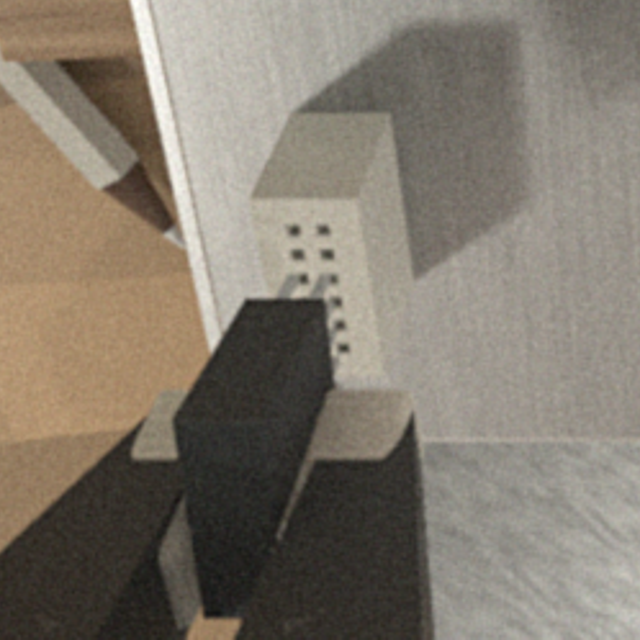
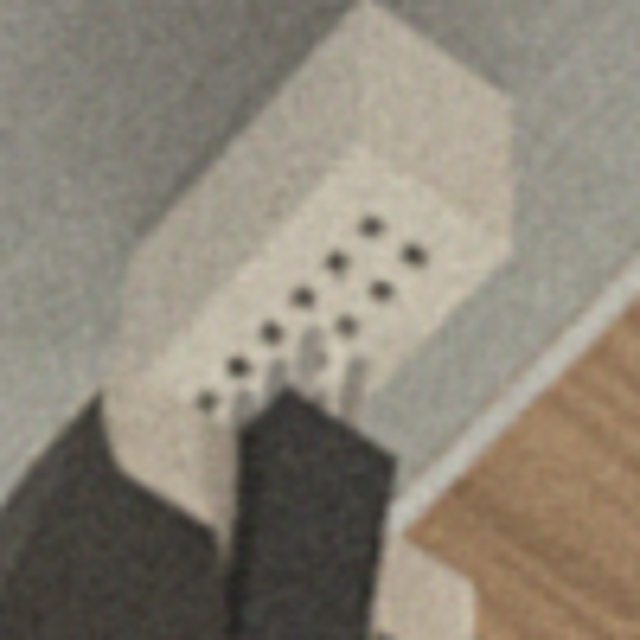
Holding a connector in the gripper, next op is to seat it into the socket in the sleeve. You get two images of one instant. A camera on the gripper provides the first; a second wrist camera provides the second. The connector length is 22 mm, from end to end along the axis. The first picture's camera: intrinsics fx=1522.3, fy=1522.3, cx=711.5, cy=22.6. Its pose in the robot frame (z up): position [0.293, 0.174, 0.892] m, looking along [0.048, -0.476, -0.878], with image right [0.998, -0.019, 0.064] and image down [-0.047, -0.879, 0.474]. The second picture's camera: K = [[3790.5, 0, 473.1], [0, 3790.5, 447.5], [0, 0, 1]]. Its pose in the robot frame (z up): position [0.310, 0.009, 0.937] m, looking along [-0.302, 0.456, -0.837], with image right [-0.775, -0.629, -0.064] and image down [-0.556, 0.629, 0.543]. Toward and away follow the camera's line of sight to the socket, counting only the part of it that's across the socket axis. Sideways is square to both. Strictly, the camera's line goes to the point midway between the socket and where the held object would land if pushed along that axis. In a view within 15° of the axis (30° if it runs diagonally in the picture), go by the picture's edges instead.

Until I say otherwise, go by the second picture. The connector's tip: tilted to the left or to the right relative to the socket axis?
right
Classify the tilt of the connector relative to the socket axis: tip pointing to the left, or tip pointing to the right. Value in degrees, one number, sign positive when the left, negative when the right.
-5
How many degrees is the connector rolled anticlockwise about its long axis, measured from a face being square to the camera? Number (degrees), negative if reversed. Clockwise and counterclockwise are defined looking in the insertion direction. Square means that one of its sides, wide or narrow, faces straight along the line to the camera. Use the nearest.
-28
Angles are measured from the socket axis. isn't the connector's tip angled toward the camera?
yes
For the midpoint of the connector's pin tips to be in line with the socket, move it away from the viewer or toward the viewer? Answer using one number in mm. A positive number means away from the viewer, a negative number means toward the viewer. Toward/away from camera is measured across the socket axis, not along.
0
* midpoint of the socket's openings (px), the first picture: [318, 291]
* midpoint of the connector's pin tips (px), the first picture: [318, 346]
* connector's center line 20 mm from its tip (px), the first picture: [241, 503]
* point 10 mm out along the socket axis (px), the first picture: [288, 369]
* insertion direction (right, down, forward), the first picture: [0.02, -0.48, 0.88]
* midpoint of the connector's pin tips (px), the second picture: [251, 424]
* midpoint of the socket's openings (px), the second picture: [308, 331]
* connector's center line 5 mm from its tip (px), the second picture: [236, 500]
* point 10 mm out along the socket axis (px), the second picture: [300, 456]
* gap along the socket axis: 8 mm
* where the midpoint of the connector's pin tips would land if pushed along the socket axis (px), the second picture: [260, 321]
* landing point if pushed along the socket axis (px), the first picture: [341, 282]
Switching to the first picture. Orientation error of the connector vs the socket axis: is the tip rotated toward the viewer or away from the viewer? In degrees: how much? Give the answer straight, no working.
away, 8°
